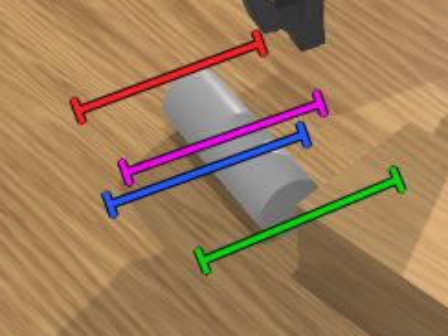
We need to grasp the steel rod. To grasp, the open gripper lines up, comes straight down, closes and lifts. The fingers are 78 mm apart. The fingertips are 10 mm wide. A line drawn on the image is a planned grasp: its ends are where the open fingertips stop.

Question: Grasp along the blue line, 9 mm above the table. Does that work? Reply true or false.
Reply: true
